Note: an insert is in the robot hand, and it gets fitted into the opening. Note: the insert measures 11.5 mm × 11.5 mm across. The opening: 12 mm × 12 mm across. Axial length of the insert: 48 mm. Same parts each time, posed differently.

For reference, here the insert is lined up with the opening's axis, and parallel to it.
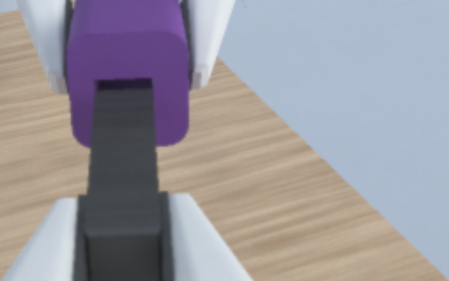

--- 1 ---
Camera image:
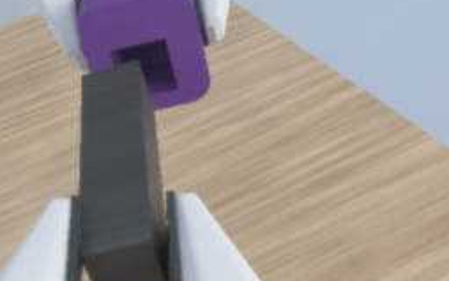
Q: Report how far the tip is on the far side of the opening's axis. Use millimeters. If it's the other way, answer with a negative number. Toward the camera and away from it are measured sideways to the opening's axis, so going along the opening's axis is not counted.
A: -1.1

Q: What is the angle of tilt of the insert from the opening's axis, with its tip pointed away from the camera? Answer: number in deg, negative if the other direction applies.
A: -8

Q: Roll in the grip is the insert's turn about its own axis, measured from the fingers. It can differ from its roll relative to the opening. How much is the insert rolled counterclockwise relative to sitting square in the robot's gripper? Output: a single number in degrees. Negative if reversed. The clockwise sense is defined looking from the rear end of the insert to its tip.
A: 14

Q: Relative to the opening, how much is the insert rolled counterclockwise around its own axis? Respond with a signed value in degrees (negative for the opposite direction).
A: 3

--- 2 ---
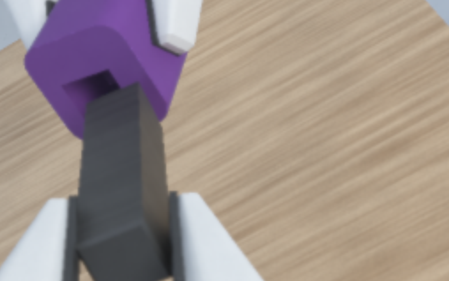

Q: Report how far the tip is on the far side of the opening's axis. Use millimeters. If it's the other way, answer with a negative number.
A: -3.1

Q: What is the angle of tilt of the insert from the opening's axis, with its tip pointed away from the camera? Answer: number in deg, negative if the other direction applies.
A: 17

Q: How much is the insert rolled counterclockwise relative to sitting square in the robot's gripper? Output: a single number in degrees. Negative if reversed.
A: 23

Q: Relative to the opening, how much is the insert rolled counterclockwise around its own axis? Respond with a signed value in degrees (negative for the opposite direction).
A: -5

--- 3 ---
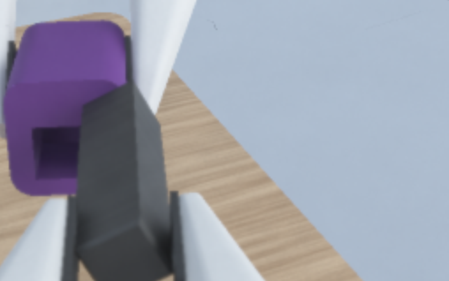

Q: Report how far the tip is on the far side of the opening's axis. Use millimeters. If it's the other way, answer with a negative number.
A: -10.0

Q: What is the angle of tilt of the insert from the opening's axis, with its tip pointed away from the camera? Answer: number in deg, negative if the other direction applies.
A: 0

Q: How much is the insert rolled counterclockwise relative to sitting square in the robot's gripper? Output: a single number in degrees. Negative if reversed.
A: 26

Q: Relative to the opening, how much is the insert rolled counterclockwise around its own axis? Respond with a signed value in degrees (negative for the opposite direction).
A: 26

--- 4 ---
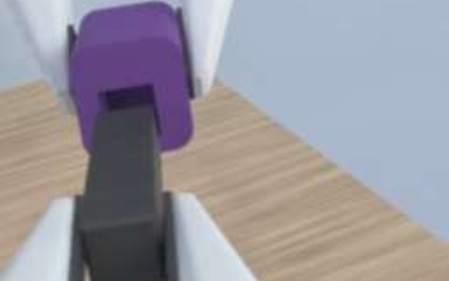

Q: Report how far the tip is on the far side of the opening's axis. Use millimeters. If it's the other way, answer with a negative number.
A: -0.2

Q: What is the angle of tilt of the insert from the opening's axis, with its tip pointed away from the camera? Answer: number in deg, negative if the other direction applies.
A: 0

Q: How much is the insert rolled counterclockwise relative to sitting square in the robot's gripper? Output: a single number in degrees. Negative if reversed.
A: 7

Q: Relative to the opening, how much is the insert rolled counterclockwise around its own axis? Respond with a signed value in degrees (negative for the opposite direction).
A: 0

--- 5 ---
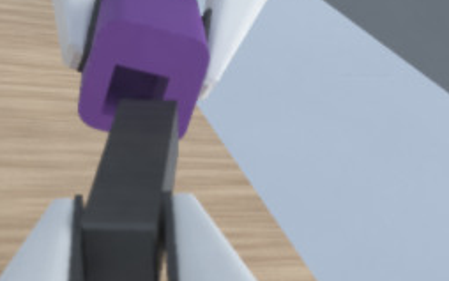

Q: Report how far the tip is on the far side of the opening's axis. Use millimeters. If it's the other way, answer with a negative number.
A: 0.7

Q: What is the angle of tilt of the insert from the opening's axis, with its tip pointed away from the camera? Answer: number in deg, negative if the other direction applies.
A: 4

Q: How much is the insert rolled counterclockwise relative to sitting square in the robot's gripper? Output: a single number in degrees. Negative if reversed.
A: 0

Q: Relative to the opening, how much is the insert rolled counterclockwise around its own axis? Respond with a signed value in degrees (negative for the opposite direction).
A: 18

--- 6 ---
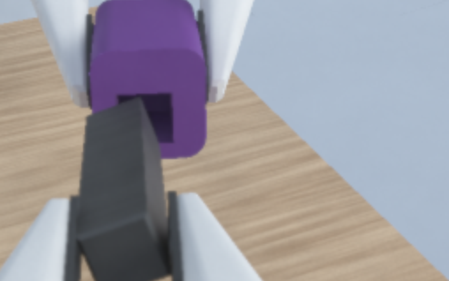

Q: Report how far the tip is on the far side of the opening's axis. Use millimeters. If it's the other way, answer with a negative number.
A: -3.1

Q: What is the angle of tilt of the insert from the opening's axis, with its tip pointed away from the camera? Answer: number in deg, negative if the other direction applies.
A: 5

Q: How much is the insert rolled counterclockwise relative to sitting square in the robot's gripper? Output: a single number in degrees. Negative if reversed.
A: 18

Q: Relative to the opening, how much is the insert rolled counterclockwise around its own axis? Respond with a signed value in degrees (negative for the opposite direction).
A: 18

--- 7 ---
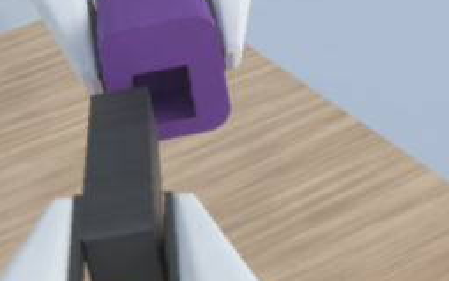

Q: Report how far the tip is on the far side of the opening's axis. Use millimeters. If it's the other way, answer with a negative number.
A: 0.8

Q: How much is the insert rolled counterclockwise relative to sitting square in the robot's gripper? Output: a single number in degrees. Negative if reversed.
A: 9

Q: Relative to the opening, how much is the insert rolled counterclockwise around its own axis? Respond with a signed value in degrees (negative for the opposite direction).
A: 1
